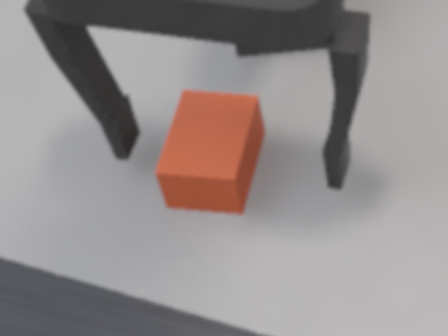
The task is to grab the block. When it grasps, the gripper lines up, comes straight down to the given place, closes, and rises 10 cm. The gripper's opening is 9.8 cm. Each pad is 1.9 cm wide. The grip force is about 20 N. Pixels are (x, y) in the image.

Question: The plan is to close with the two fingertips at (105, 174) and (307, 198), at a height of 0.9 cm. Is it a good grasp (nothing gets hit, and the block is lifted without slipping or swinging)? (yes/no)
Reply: yes
